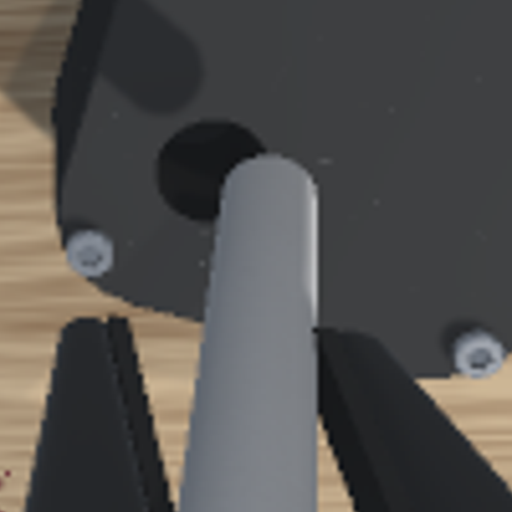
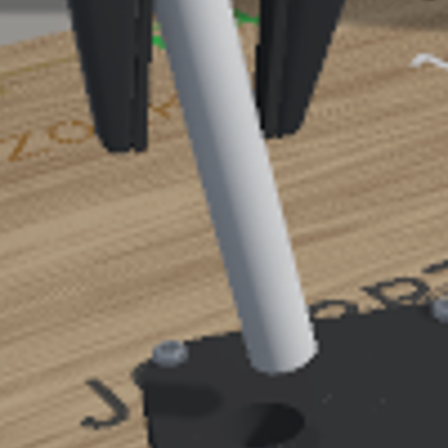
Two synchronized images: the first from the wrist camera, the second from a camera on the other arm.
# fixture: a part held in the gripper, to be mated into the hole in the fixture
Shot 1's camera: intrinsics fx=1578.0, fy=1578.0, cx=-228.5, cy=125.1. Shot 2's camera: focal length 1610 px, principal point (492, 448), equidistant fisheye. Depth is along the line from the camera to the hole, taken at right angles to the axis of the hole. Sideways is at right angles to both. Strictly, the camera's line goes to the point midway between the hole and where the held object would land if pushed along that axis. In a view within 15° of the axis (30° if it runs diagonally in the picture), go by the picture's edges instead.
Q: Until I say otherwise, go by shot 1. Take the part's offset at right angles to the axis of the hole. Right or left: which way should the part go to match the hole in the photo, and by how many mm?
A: Left, 5.0 mm

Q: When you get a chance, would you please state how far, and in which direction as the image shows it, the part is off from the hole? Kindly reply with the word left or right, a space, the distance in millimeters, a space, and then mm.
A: right 5.0 mm

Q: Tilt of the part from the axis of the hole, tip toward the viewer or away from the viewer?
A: Away

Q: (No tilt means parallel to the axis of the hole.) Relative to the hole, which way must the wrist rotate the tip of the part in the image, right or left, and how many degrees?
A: Left, 8 degrees

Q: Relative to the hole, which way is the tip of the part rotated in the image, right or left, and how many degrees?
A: Right, 8 degrees
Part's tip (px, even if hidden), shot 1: (269, 195)
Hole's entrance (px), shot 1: (212, 171)
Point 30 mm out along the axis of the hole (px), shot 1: (245, 289)
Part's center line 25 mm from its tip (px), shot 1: (261, 295)
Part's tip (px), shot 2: (284, 357)
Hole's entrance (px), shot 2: (261, 424)
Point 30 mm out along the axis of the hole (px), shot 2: (242, 232)
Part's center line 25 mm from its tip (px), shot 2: (243, 203)
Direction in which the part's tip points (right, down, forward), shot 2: [0.15, 0.80, 0.58]
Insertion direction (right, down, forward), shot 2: [0.02, 0.85, 0.53]
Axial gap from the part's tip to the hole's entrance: 8.9 mm
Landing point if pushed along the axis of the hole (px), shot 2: (289, 411)
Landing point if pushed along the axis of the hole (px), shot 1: (258, 164)
